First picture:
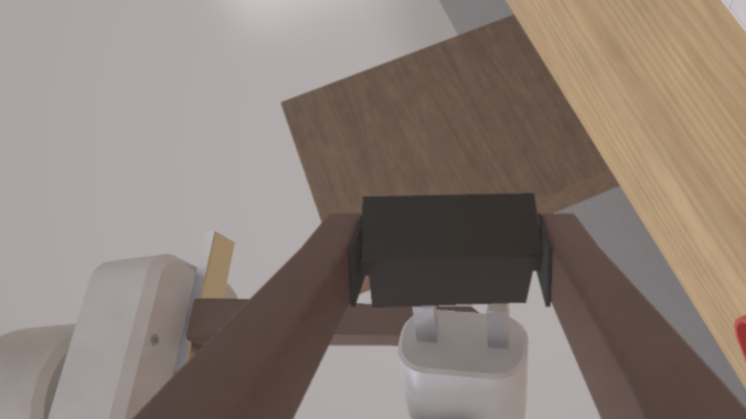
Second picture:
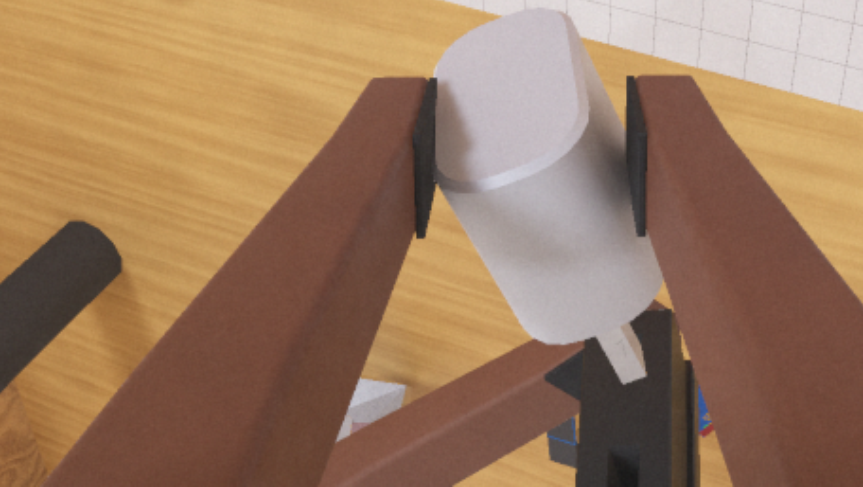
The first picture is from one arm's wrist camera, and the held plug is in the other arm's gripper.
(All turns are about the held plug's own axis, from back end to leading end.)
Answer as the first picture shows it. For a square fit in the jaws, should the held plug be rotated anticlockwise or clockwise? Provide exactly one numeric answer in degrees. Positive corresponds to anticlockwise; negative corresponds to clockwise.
4

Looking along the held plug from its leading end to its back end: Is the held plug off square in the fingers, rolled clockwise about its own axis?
yes

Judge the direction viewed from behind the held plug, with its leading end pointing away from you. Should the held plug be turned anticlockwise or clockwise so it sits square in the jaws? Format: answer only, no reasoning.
clockwise
